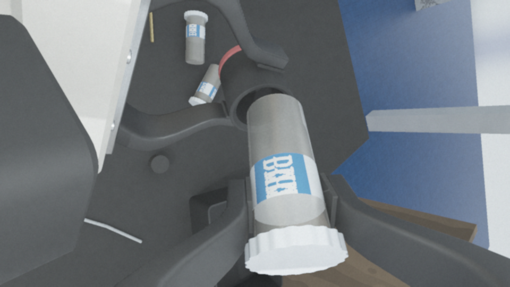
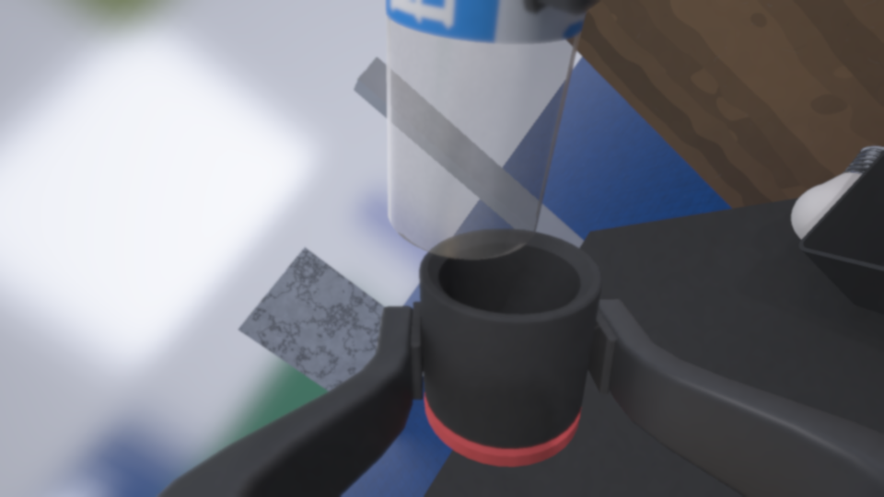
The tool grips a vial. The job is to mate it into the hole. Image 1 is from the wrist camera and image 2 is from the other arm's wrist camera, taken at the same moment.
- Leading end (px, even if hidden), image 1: (274, 113)
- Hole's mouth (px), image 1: (262, 110)
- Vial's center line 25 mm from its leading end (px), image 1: (280, 157)
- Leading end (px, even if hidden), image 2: (462, 216)
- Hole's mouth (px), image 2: (508, 266)
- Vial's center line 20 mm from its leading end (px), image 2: (474, 105)
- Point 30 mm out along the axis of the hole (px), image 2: (518, 106)
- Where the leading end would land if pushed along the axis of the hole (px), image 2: (461, 274)
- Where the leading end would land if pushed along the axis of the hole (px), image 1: (267, 96)

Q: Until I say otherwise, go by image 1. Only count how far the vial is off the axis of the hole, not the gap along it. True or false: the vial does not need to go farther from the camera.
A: False

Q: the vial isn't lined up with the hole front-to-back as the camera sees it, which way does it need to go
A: back, away from the camera

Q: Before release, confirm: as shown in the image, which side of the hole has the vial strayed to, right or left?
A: Right

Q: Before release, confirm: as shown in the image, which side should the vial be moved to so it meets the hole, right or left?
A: Left

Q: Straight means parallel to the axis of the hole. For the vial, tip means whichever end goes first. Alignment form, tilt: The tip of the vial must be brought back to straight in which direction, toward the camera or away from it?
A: The tip must be brought back 4° toward the camera.

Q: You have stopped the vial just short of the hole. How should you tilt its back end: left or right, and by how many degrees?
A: Right, 10°
